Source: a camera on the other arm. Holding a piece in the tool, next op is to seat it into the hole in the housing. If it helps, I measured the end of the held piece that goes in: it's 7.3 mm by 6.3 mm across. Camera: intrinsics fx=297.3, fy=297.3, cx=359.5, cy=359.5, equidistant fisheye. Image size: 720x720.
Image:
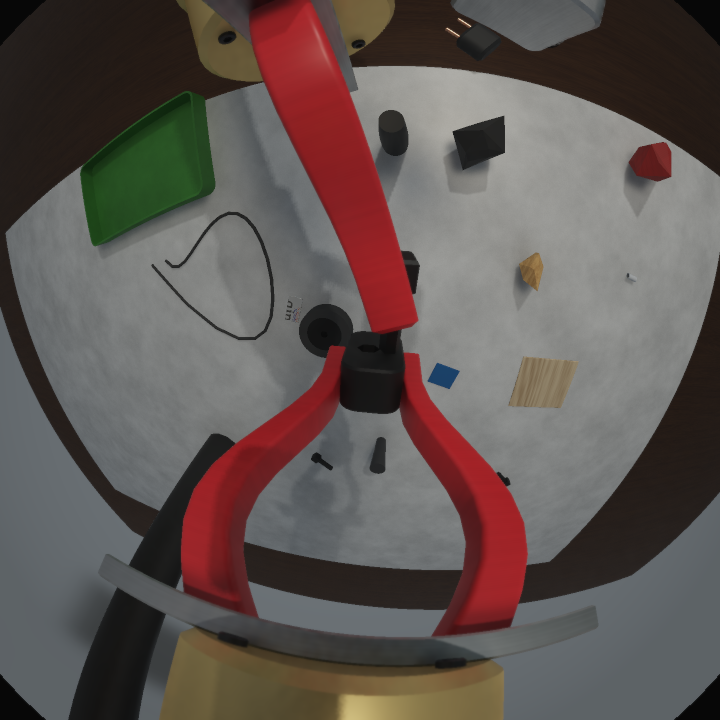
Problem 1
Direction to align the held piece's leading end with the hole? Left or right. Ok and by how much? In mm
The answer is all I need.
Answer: Left, 7 mm
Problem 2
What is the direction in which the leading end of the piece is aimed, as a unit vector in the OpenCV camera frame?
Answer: [-0.05, 0.77, 0.64]
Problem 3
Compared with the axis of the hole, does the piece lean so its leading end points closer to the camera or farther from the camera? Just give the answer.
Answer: Farther
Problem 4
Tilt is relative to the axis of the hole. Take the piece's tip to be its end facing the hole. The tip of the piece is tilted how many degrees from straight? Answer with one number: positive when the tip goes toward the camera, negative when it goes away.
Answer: -16°
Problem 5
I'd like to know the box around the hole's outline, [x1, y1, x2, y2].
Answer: [357, 344, 379, 352]
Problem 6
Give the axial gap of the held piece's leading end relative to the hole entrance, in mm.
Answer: 1 mm
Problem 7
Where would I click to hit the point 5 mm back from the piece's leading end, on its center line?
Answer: (390, 337)
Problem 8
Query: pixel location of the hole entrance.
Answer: (368, 348)
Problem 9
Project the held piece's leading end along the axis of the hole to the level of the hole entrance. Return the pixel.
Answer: (388, 351)
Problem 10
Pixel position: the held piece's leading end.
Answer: (388, 348)
